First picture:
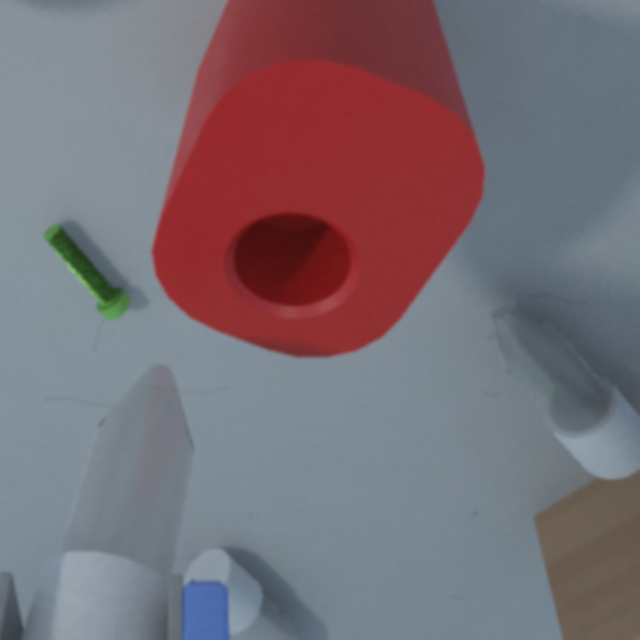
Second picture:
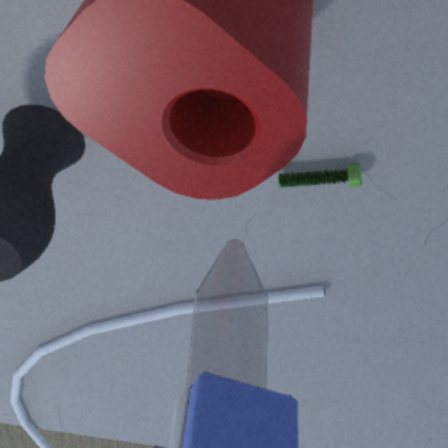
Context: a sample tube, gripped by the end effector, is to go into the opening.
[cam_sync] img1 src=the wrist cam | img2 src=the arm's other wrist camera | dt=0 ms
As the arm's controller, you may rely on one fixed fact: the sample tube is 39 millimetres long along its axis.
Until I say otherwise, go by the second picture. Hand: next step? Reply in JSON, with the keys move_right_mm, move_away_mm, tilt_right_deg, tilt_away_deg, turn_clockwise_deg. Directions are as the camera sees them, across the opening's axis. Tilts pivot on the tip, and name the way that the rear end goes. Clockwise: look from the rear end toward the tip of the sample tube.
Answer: {"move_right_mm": -7.3, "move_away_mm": -16.6, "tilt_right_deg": -5, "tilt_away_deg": -4, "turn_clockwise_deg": 0}
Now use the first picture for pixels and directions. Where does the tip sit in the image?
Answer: (161, 371)
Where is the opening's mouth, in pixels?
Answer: (291, 267)
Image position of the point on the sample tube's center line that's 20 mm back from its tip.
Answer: (124, 525)
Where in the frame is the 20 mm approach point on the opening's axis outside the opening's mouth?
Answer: (286, 392)
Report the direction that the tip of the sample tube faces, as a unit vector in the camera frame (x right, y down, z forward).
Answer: [0.19, -0.61, 0.77]
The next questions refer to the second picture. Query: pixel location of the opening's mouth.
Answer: (211, 128)
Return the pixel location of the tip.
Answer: (234, 243)
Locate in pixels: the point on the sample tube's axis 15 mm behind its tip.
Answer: (229, 327)
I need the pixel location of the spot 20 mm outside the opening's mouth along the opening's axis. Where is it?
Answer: (188, 223)
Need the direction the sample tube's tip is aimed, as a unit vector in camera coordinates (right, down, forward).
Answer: [0.01, -0.69, 0.73]
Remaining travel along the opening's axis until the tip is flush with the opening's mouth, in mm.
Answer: 8.4 mm
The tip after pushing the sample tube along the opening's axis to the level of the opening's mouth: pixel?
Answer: (240, 207)
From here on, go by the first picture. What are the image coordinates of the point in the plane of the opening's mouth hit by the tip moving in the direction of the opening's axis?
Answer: (171, 324)
